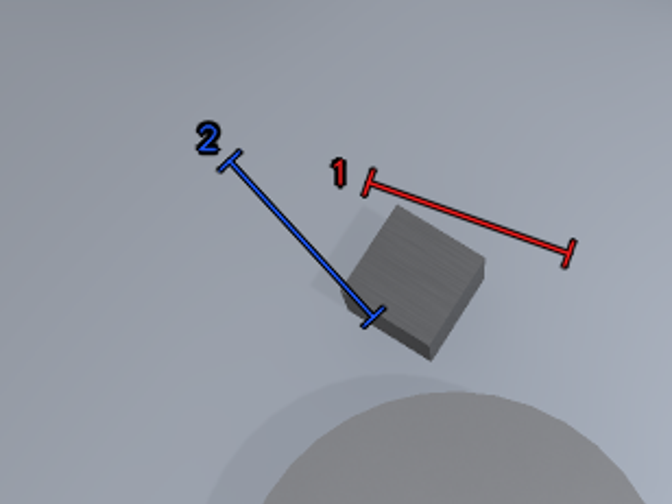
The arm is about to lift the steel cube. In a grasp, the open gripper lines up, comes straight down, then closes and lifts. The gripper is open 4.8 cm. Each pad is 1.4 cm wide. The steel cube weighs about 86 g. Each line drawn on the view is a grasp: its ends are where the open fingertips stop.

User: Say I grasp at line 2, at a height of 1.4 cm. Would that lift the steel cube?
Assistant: No
